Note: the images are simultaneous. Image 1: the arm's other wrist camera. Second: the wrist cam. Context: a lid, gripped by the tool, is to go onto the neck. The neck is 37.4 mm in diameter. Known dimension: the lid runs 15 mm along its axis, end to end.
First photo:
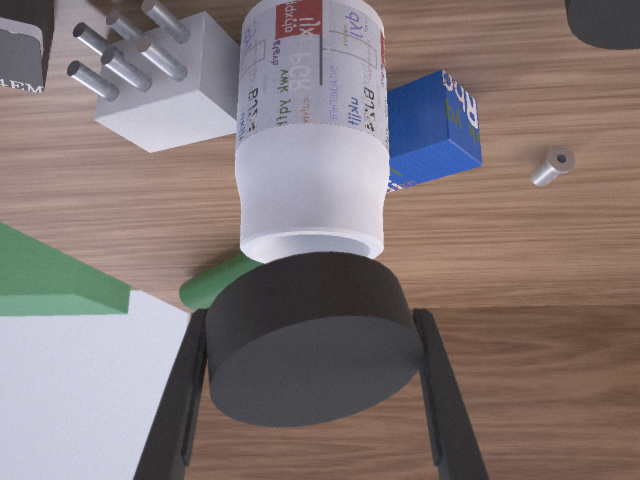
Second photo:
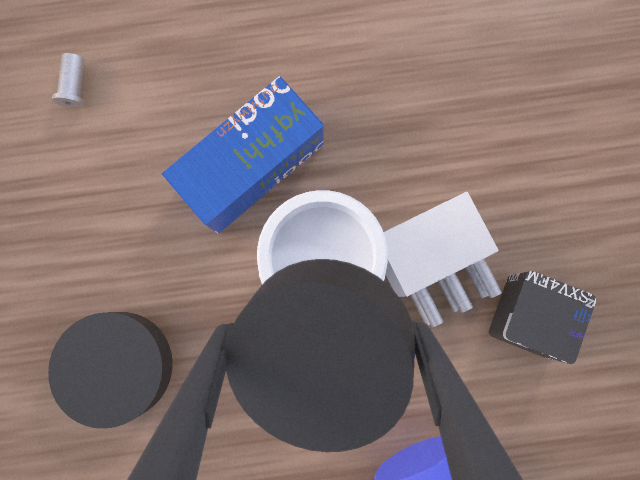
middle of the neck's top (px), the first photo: (311, 252)
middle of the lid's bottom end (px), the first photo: (305, 315)
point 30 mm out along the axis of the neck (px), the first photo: (311, 369)
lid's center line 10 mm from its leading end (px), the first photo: (314, 357)
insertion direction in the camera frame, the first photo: [0.00, -0.96, 0.29]
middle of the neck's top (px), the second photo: (322, 254)
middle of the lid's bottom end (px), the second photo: (328, 339)
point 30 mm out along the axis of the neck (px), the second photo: (322, 242)
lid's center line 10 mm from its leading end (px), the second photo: (320, 360)
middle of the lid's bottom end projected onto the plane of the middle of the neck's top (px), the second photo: (327, 335)
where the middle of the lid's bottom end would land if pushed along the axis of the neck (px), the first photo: (306, 224)
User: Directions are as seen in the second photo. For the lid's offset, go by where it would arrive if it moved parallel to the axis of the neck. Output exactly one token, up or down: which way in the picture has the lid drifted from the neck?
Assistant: down
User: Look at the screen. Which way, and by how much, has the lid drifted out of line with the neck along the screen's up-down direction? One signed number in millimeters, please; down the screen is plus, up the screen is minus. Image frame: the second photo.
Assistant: +22.6 mm
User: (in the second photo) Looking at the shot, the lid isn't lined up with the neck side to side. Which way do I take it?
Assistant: Left
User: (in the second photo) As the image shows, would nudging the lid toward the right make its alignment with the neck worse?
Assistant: Yes
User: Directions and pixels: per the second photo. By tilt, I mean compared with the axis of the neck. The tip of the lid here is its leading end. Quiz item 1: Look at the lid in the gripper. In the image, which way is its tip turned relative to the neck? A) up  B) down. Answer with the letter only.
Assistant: A
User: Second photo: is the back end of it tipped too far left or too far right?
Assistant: left
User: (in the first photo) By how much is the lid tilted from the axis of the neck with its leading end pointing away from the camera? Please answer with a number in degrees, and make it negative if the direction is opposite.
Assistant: 25
